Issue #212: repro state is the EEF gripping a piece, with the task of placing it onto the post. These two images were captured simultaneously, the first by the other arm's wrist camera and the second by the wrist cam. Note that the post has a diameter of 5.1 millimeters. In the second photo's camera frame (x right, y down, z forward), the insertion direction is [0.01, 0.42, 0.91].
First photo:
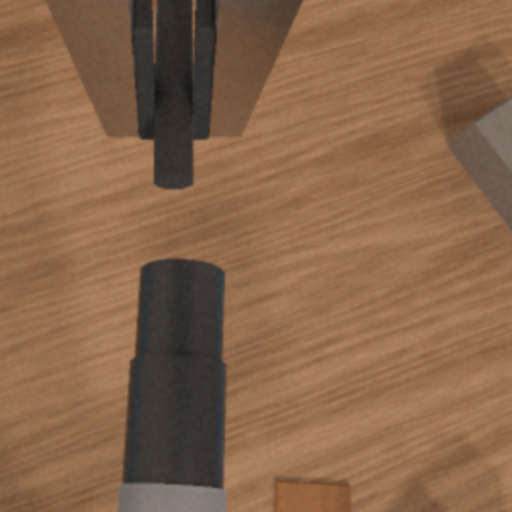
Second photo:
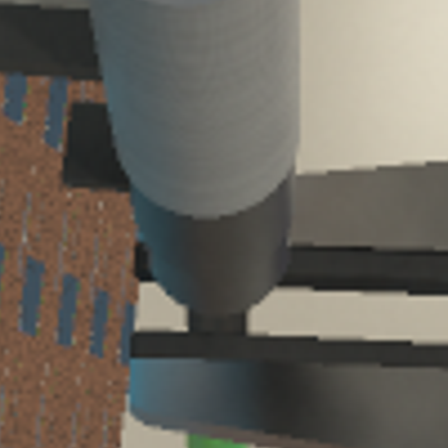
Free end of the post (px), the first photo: (173, 182)
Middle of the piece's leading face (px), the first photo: (182, 269)
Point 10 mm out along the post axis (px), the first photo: (173, 258)
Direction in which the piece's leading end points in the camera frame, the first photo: [0.05, -0.91, 0.41]
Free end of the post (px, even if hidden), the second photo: (218, 271)
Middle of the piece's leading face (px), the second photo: (218, 246)
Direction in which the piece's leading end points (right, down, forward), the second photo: [0.04, 0.46, 0.89]
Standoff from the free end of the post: 11.4 mm
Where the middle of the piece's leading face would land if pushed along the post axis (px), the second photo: (218, 286)
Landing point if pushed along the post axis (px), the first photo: (182, 182)
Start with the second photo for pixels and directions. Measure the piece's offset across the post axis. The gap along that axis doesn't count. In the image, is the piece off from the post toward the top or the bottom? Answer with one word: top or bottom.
bottom
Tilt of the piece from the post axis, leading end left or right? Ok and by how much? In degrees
2 degrees right
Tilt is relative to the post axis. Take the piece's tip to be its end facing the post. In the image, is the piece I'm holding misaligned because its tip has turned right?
Yes
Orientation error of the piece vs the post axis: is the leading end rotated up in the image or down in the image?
Down
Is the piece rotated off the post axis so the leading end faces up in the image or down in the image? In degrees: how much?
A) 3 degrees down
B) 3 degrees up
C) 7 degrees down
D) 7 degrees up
A
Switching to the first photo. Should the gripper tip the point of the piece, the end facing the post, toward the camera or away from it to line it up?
Away from it
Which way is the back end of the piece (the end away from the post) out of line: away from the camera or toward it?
Away from the camera
